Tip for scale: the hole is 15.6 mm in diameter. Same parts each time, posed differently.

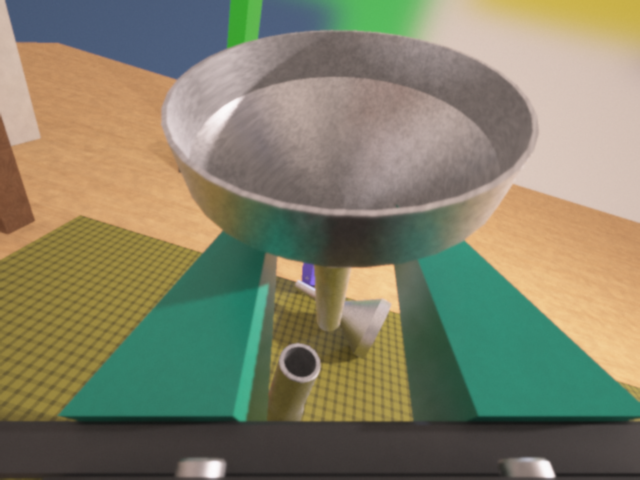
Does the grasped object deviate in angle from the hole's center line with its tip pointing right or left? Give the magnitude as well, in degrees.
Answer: 8.1° right
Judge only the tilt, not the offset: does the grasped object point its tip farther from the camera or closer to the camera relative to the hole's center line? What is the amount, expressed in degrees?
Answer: 20.0° farther
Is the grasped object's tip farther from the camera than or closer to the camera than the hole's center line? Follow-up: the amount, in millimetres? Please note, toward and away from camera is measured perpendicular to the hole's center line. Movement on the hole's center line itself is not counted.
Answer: 2 mm farther

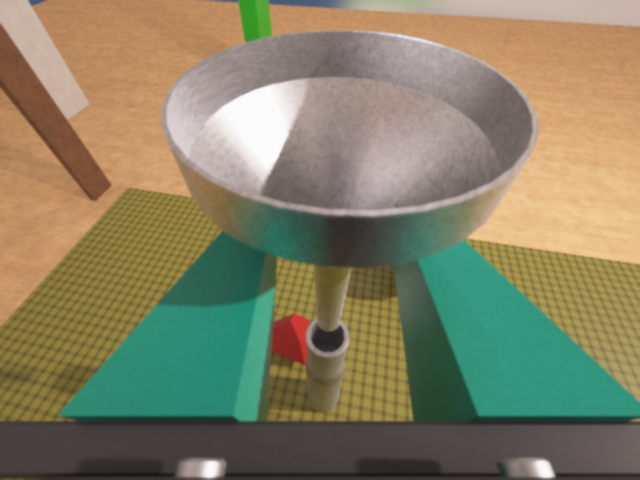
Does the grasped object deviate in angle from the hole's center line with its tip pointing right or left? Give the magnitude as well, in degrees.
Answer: 0.0°
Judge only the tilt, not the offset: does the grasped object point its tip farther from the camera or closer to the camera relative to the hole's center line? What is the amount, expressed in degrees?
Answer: 0.0°
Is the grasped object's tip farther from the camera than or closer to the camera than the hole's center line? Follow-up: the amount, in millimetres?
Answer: 0 mm

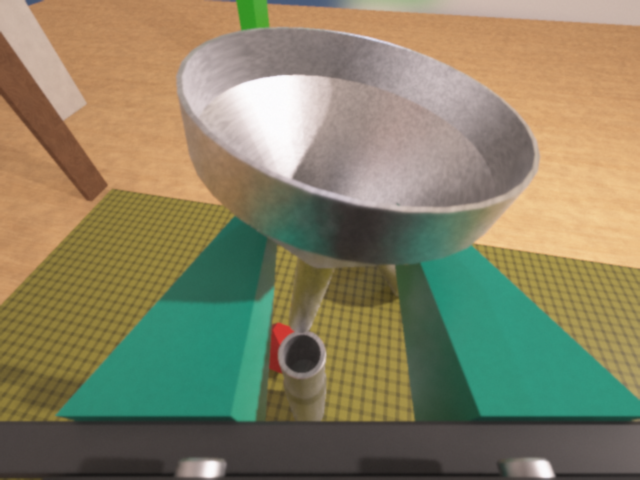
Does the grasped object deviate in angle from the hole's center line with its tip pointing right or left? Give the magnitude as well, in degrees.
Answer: 9.2° left
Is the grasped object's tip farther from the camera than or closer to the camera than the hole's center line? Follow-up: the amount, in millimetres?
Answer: 9 mm farther

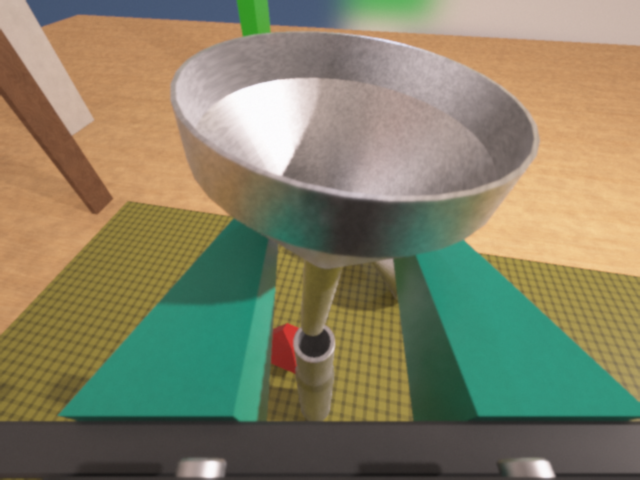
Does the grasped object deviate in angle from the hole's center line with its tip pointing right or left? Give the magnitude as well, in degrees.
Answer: 5.4° left
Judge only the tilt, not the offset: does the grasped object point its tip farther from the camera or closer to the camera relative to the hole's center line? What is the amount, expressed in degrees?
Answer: 0.6° farther
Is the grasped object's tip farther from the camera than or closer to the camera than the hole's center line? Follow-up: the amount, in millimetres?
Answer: 3 mm closer
